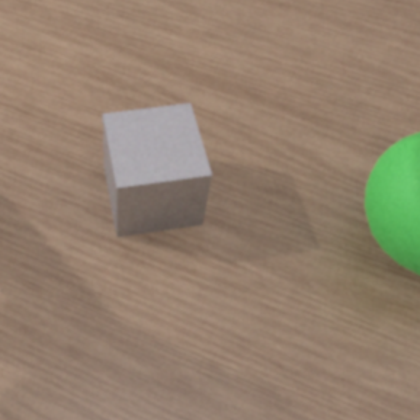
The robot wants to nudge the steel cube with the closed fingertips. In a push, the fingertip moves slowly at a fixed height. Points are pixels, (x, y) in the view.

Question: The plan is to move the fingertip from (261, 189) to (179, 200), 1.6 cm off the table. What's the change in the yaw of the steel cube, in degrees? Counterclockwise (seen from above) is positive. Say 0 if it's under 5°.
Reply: -46
